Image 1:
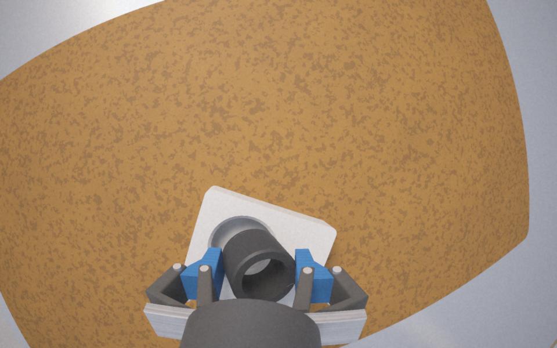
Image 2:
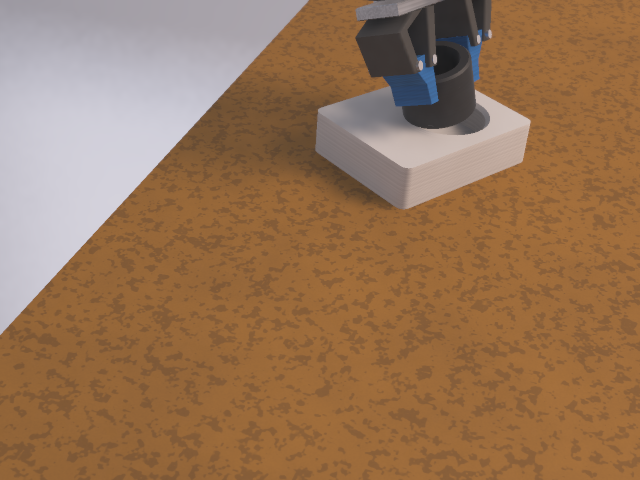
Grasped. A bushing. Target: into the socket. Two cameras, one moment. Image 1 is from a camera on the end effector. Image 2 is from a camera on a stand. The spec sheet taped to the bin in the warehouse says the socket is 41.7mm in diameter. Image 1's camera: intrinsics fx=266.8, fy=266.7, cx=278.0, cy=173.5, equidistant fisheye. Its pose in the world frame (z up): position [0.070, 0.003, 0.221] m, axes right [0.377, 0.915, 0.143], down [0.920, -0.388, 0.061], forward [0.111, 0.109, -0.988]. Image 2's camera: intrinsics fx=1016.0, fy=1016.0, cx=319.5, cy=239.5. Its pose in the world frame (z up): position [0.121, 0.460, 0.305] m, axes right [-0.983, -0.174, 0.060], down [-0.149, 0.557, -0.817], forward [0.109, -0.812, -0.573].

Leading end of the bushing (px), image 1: (251, 256)
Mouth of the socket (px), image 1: (242, 250)
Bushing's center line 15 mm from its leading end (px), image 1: (258, 268)
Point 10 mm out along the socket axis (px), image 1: (243, 255)
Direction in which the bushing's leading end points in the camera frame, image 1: [-0.37, -0.20, 0.91]
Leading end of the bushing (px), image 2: (439, 106)
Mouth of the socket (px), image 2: (446, 113)
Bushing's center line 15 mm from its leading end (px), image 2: (435, 82)
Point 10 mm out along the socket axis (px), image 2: (449, 96)
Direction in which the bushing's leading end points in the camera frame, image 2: [0.19, 0.73, 0.66]
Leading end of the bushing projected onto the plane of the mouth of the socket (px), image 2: (437, 115)
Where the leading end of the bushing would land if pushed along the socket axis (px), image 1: (250, 253)
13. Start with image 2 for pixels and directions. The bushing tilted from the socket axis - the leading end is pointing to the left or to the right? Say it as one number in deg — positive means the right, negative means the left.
13
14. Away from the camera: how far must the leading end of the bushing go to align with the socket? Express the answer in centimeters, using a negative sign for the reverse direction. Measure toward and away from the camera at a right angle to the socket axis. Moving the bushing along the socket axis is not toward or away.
0.37
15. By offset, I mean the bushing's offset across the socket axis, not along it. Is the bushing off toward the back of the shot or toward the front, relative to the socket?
Toward the front
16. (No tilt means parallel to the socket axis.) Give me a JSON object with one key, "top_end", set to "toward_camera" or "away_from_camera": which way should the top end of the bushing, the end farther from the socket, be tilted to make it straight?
{"top_end": "away_from_camera"}
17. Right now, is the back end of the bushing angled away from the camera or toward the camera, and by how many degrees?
Toward the camera, 9 degrees
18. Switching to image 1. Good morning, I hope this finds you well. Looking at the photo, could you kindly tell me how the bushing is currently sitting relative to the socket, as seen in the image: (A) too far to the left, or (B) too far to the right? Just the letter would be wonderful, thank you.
B
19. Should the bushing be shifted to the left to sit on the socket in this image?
Yes
